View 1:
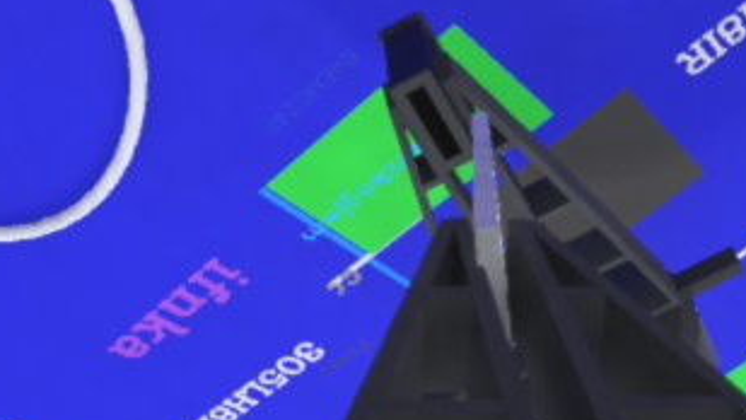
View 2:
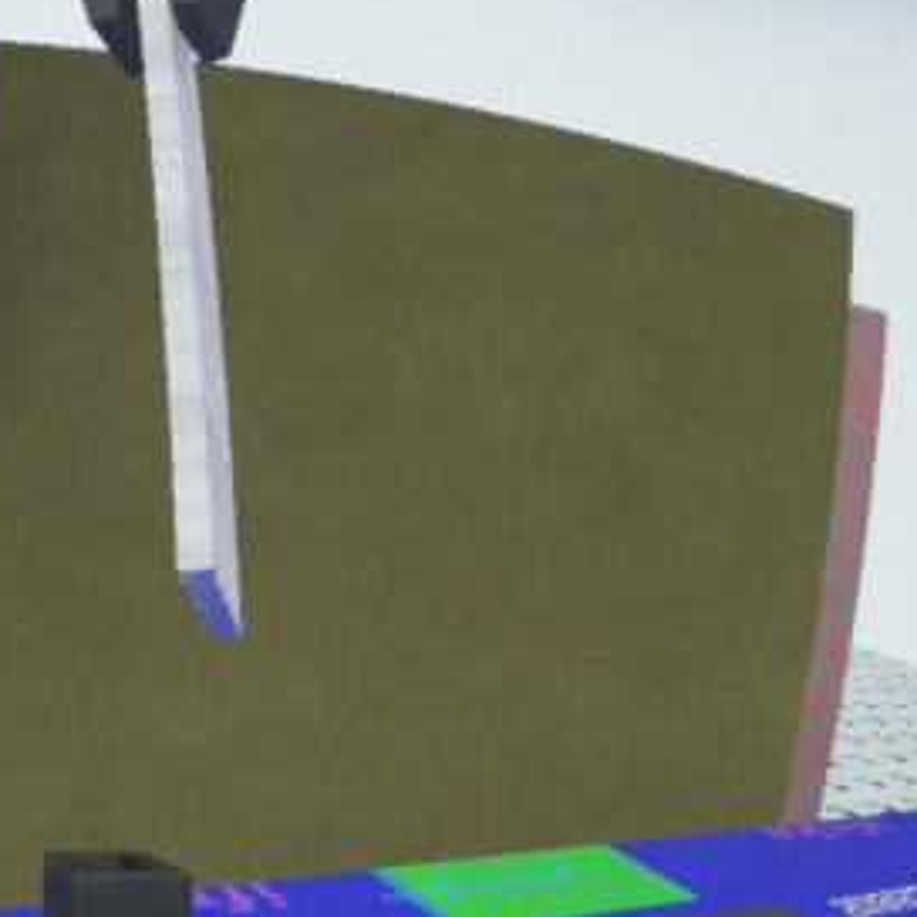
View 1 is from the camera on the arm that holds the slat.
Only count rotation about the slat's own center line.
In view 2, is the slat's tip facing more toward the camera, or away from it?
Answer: toward

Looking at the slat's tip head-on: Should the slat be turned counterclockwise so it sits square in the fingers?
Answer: yes

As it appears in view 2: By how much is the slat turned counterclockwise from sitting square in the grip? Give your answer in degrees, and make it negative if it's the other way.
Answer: -9

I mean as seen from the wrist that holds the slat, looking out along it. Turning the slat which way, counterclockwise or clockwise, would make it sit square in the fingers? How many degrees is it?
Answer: clockwise, 9°

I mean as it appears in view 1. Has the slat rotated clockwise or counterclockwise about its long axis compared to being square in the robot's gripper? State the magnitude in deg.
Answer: counterclockwise, 9°
